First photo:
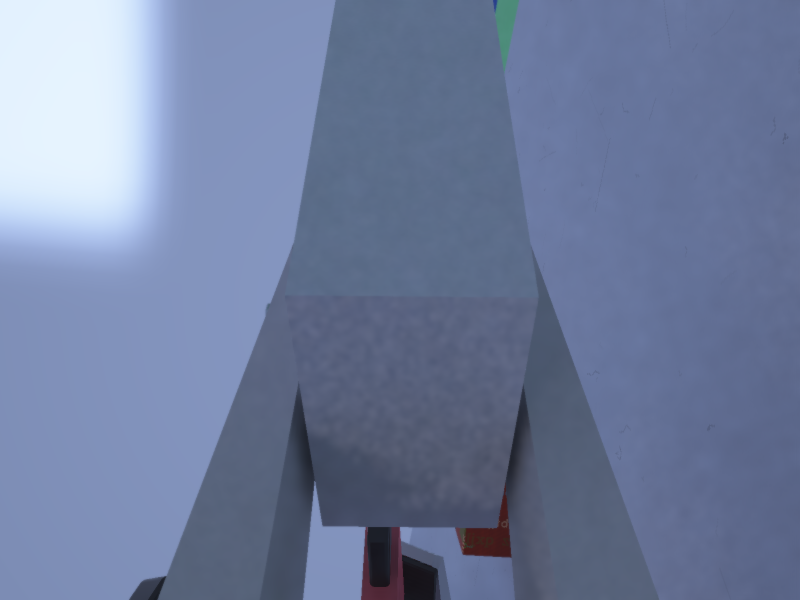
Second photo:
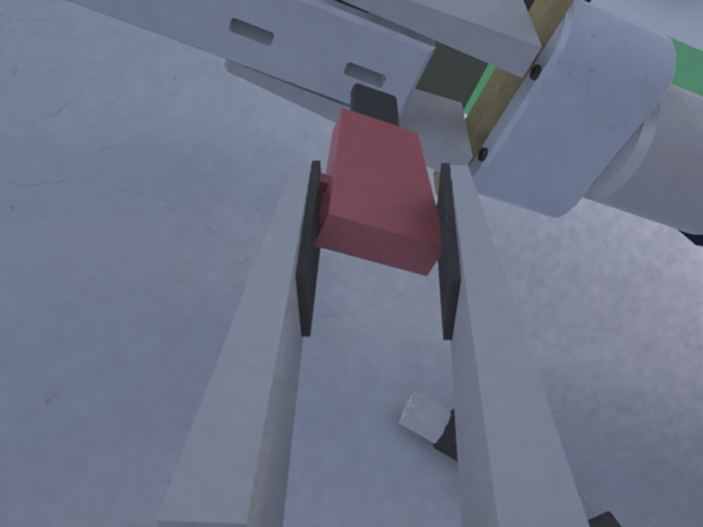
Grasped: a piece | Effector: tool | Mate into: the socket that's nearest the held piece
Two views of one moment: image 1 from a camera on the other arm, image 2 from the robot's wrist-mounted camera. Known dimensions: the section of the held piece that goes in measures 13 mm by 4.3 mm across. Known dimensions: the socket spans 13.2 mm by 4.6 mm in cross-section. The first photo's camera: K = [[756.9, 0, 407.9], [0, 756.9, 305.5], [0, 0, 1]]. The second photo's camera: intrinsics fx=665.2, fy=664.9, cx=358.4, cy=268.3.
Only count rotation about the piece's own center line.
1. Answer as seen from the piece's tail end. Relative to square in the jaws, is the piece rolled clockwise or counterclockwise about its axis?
Clockwise
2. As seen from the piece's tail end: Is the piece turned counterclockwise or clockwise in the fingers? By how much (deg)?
Clockwise, 21°
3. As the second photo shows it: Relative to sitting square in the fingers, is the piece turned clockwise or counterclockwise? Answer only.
Clockwise
